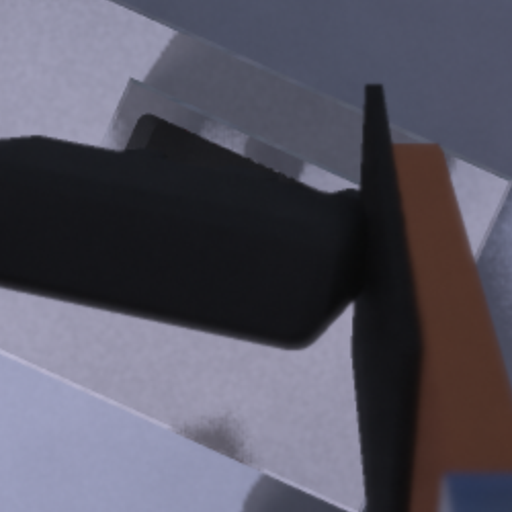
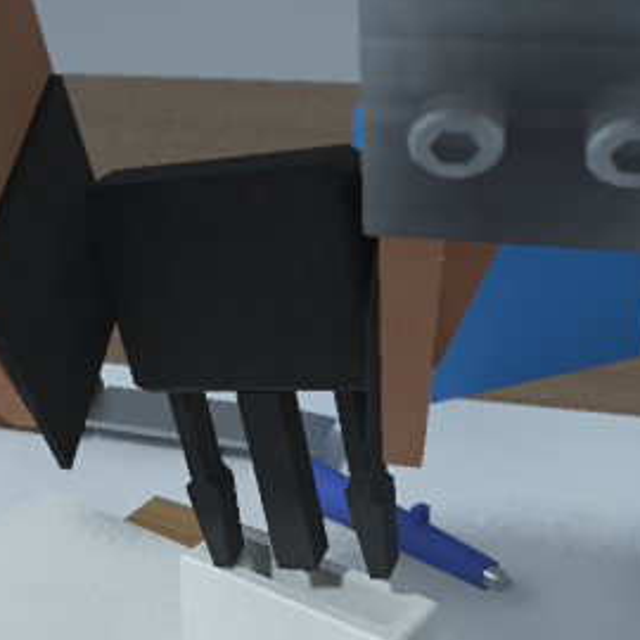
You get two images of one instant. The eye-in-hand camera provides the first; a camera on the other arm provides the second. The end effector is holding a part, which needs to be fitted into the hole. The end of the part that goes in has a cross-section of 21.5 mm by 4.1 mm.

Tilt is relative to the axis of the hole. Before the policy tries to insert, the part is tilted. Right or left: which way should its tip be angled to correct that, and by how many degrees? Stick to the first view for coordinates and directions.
Left, 11 degrees
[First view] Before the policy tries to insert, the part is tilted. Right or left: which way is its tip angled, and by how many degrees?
Right, 11 degrees
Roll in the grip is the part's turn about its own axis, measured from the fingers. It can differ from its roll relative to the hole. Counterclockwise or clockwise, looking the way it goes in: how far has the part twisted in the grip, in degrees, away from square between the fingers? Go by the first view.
clockwise, 10 degrees
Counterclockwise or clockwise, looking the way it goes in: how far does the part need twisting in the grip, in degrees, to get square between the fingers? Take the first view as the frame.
counterclockwise, 10 degrees
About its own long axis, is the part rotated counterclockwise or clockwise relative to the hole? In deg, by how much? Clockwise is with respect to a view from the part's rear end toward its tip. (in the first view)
Counterclockwise, 14°
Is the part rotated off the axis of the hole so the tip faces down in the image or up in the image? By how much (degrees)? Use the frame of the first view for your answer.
Up, 3°
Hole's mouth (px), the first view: (252, 192)
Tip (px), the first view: (251, 194)
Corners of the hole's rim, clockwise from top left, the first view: (142, 109), (387, 220), (363, 274), (118, 163)
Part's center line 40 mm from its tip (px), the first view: (110, 244)
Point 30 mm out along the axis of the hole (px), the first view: (252, 198)
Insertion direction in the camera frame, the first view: [0.01, -0.02, 1.00]
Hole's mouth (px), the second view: (305, 577)
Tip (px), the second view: (304, 561)
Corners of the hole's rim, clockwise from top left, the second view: (206, 552), (234, 532), (412, 604), (387, 628)
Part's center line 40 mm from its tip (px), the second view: (219, 187)
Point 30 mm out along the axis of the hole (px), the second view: (311, 305)
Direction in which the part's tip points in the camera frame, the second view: [0.21, 0.87, 0.44]
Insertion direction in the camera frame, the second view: [0.01, 0.90, 0.43]
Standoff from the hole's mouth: 2.1 mm
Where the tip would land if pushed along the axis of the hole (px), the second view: (303, 577)
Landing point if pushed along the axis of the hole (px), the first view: (251, 193)
